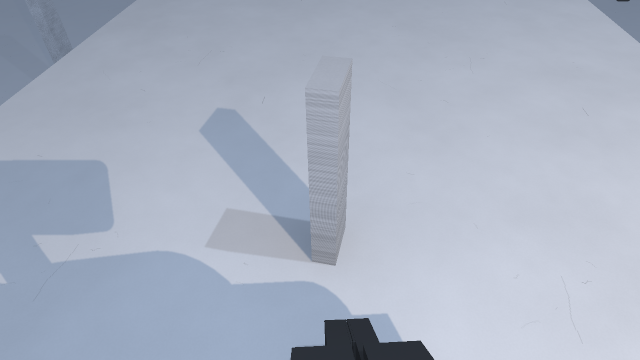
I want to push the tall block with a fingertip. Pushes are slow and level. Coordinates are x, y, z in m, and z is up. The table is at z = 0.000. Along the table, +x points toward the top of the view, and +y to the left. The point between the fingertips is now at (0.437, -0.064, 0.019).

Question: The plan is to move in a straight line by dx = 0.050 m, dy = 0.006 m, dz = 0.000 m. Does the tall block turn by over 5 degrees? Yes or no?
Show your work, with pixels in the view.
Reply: The push goes from (346, 331) to (330, 235).
In the view, it goes mostly up.
The center of mass is at (329, 172). Projected to the push's height, it's at (329, 219).
The push's line passes through the center of mass.
Pushing up, through the center of mass, slides it with almost no turn.
Answer: No

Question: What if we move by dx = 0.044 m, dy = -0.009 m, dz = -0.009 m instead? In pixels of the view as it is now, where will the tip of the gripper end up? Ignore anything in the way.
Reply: (360, 256)

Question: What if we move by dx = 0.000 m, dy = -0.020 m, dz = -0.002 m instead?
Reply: (397, 333)
